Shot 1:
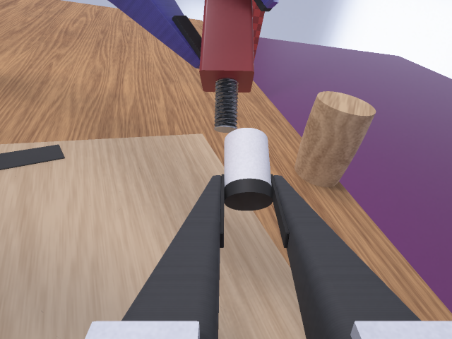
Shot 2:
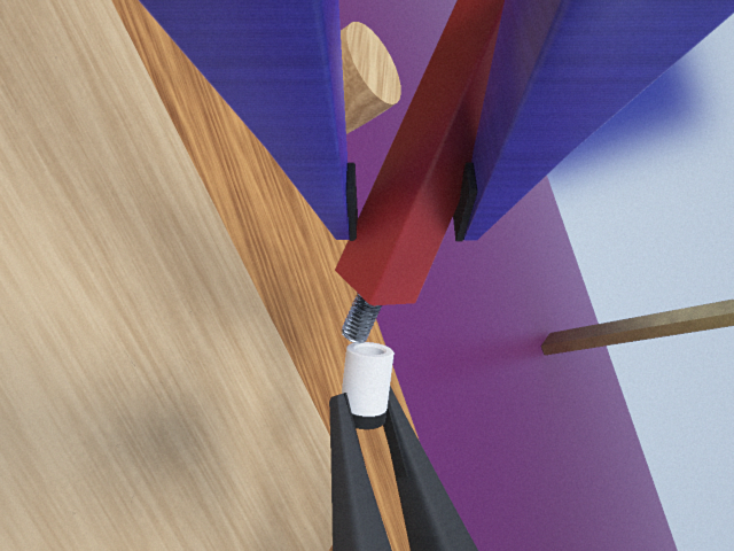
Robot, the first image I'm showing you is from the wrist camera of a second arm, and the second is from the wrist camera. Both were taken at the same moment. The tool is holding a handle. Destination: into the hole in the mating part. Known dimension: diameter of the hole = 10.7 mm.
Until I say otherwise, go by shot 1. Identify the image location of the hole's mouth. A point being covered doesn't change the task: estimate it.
[245, 140]

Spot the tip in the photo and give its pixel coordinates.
[225, 130]

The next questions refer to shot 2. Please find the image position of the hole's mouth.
[370, 349]

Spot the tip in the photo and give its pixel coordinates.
[353, 335]

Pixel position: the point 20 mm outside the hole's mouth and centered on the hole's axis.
[376, 296]

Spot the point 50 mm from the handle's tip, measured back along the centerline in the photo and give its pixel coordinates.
[410, 207]

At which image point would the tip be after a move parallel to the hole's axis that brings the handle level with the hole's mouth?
[351, 351]

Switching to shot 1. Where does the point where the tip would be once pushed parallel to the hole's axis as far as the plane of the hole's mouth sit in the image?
[225, 141]

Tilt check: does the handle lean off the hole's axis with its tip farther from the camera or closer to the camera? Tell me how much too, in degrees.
Farther, 21 degrees

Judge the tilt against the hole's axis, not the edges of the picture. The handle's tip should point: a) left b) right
b
